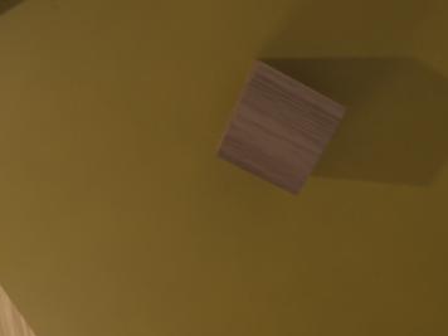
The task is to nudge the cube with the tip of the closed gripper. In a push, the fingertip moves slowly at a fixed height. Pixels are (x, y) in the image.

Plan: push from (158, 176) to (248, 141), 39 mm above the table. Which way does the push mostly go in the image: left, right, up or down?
right

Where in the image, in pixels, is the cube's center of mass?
(275, 125)

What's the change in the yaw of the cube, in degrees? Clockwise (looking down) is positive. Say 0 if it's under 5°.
0
